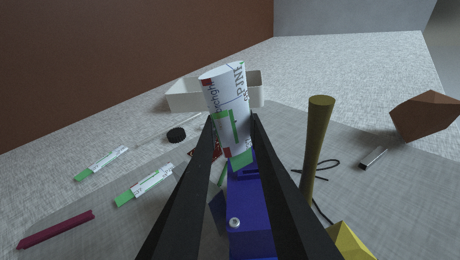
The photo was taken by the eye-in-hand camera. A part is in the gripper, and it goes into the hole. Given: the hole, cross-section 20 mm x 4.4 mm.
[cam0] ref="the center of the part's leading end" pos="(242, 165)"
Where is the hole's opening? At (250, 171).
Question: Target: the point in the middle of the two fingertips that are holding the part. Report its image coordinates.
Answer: (232, 123)

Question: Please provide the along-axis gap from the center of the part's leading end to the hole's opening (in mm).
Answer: 4 mm

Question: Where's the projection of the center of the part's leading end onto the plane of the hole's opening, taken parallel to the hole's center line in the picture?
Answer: (242, 169)

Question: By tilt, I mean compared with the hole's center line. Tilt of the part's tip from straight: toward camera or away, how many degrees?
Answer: Away, 19°

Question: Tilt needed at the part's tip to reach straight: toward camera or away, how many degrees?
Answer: Toward, 19°

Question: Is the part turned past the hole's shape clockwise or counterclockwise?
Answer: counterclockwise

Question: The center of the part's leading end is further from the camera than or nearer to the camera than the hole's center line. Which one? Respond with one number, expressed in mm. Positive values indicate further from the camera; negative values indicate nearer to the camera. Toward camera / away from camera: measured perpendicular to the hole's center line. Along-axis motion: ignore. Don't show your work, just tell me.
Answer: 3
